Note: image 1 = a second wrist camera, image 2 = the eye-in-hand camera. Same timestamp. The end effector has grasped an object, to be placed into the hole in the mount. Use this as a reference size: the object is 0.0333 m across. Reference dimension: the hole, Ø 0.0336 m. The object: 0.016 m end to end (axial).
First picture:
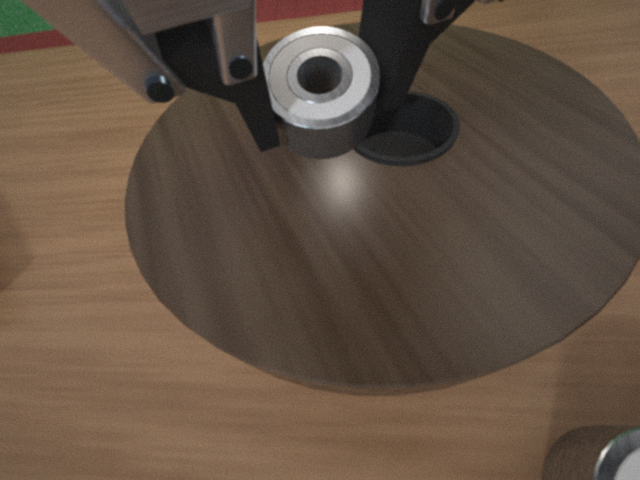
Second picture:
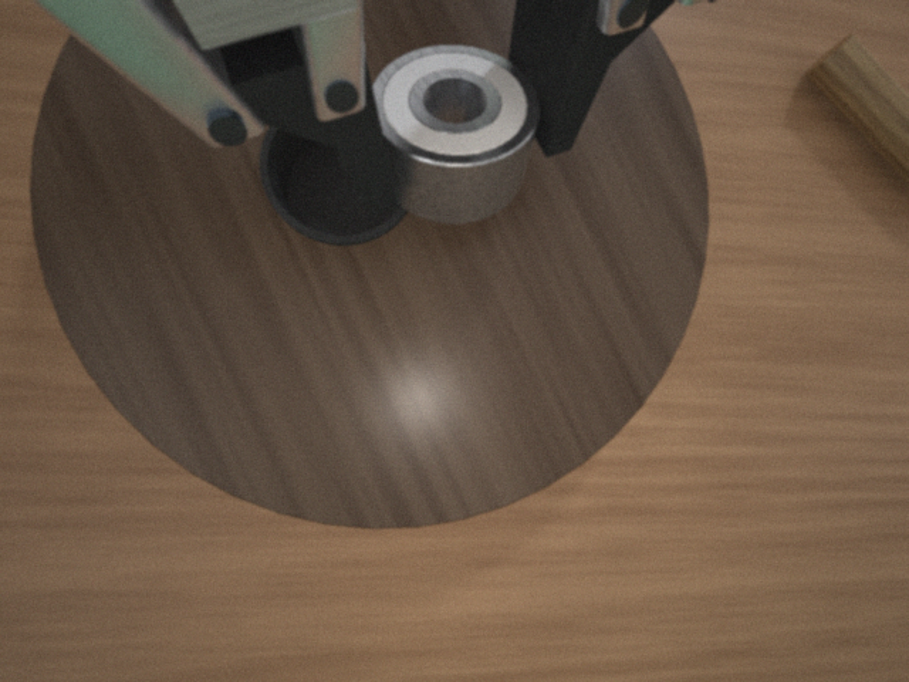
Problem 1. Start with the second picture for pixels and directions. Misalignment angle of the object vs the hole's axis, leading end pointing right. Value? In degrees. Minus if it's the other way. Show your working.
Leading end at [452, 164]
10 mm back along its center line: [453, 127]
If it were straight, that would be at [457, 141]
The difference has a component of 2.1 px left
At about 4.78 px/mm, that's 2.1 / 4.78 = 0.4 mm
Its tail end leans asin(0.4 / 10) = 2° that way, so its leading end points right
Answer: 2

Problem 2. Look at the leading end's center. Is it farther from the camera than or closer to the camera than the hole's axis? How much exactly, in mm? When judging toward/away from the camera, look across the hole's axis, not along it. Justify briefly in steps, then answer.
The second picture: leading end at [452, 164], hole at [341, 166]
The first picture: leading end at [321, 113], hole at [400, 122]
Let g be the gap along the axis, d the offset away from the second picture's camera, and s the offset to the right in the second picture
s ≈ 25.8 mm
In the second picture it looks -5.8 mm out along the axis: 0.45 g + 0.86 d - 0.23 s = -5.8
In the first picture it looks 1.7 mm out along the axis: 0.81 g - 0.56 d - 0.17 s = 1.7
Solving: g = 5.6 mm, d = -2.8 mm
Answer: Closer, 2.8 mm

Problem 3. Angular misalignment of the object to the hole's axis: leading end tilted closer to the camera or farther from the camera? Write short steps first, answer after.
If it were straight, the object would be seen about 27° from end-on
It's seen about 46° from end-on
Its tail end leans 46 - 27 = 19° farther from the camera, so its leading end points closer to the camera
Answer: Closer
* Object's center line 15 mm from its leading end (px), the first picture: [319, 78]
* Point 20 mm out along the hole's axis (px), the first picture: [409, 59]
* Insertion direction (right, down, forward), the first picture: [0.11, 0.54, 0.84]
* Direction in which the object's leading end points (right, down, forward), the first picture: [0.04, 0.23, 0.97]
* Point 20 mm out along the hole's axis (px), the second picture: [324, 115]
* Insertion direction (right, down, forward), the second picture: [-0.11, 0.05, 0.99]
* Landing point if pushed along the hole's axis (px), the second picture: [449, 175]
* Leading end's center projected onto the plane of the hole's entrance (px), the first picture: [323, 128]

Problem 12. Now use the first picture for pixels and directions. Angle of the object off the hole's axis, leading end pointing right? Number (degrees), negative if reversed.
-5

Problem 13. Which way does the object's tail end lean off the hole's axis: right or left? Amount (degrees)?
Right, 5 degrees
